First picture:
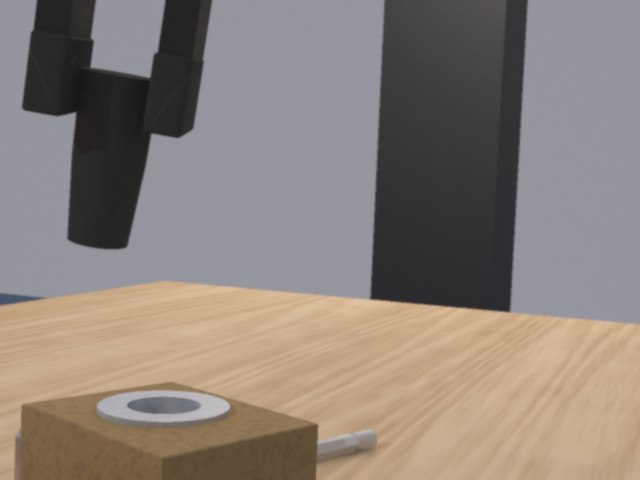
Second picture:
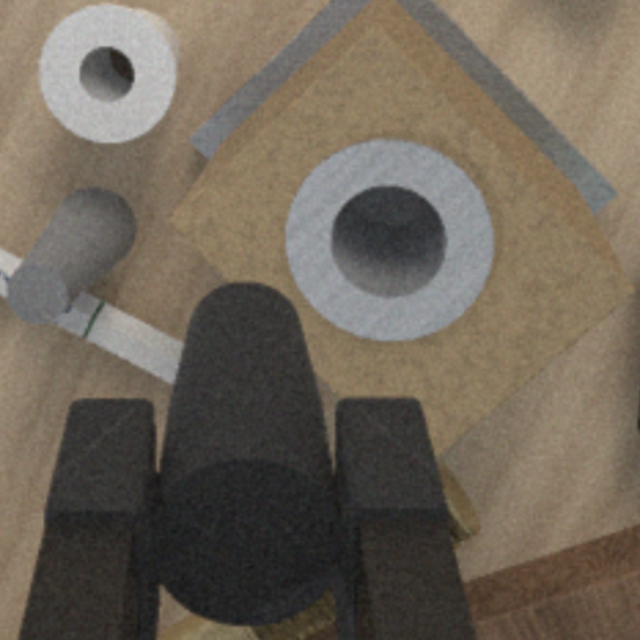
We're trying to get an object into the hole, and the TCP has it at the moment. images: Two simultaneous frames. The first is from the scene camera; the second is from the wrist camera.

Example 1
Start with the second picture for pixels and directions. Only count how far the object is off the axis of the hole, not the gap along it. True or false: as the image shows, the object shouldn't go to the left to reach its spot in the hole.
True

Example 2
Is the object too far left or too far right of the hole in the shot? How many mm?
Left, 16 mm

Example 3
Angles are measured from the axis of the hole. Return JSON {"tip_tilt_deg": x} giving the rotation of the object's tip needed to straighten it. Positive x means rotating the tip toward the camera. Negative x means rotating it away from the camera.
{"tip_tilt_deg": -6}

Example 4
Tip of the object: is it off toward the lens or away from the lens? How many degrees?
Toward the lens, 6°

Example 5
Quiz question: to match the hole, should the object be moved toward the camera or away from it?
Toward it

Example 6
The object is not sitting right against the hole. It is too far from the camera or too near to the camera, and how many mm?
Too far from the camera, by 4 mm.

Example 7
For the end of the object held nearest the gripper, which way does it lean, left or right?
right

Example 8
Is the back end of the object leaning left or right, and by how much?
Right, 9°

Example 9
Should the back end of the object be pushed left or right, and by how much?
Left, 9°
